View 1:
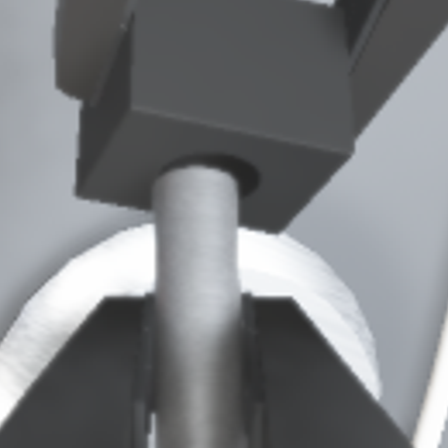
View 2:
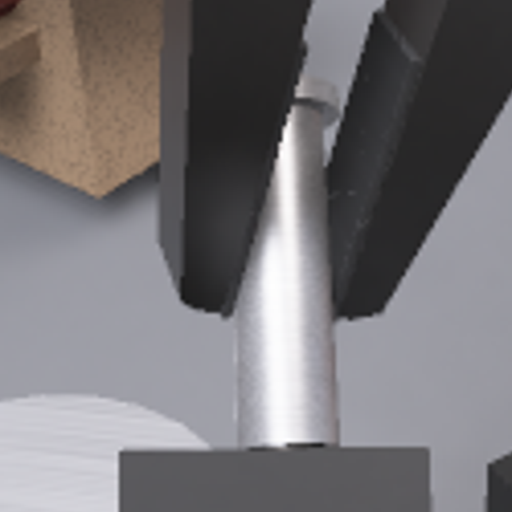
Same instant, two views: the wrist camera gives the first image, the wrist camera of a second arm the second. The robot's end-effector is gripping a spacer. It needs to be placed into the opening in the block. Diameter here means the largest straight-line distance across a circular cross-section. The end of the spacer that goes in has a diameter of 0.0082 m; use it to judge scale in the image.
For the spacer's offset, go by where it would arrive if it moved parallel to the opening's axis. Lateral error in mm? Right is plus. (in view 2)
1.2 mm

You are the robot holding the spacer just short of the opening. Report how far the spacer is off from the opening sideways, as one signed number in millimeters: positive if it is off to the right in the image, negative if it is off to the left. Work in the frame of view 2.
+1.2 mm

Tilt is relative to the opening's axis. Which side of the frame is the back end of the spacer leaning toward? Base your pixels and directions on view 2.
Left
